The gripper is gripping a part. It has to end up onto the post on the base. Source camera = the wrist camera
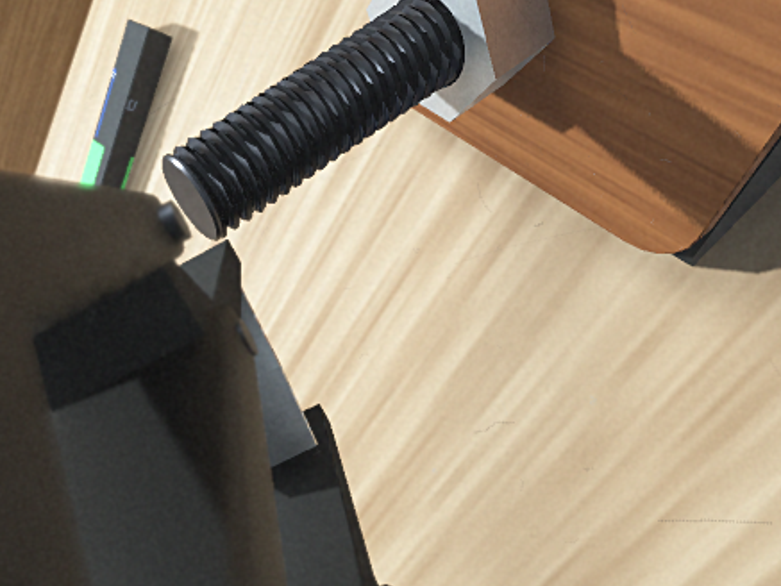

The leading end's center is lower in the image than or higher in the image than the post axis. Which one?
Lower
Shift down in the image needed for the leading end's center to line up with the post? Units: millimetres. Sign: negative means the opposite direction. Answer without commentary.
-35.4
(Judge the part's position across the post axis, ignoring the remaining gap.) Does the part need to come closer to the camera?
No.
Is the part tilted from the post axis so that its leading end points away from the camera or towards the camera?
Towards
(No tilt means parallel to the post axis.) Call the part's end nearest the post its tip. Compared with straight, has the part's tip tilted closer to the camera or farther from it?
Closer to the camera.
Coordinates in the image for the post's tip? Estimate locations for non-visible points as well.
(188, 200)
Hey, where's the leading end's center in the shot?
(276, 362)
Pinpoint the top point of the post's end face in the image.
(161, 162)
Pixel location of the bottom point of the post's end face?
(215, 239)
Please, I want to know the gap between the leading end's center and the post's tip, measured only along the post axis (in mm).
4.8
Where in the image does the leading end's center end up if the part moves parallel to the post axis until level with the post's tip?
(295, 347)
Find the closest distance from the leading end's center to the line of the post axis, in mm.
35.5
